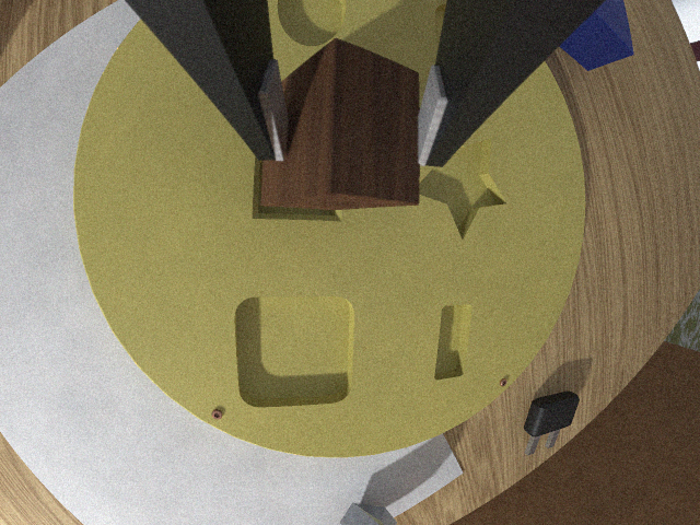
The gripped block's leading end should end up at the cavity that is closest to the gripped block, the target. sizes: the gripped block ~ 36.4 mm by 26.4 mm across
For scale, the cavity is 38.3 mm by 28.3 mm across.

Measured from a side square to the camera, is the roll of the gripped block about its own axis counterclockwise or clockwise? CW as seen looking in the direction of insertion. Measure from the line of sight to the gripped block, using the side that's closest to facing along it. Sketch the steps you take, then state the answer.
Across its lower end, its midline runs from (299, 207) to (304, 101)
Square to the camera, that would run from (322, 203) to (280, 101)
So it's rolled about 28° clockwise
Answer: Clockwise

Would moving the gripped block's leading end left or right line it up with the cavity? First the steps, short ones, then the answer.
Lower end at (301, 152), cavity at (300, 161)
Gap along the axis ≈ 12.3 mm
Pushed straight in, it lands at (297, 160)
Its miss has a component of 2.7 px left
Scale that way ≈ 2.77 px/mm
Offset = 2.7 / 2.77 = 1.0 mm
Answer: Right

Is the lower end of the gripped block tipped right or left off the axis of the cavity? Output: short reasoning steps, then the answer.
Lower end at (301, 152)
30 mm back along its center line: (357, 130)
If it were straight, that would be at (317, 125)
The difference has a component of 41.9 px right
At about 4.03 px/mm, that's 41.9 / 4.03 = 10.4 mm
Its rear end leans asin(10.4 / 30) = 20° that way, so its lower end points left
Answer: Left

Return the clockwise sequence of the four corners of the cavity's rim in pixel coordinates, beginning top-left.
(264, 109), (340, 115), (336, 215), (257, 213)

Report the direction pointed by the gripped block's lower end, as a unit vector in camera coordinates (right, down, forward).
[-0.58, -0.10, 0.81]

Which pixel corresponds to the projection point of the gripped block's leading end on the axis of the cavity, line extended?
(304, 154)
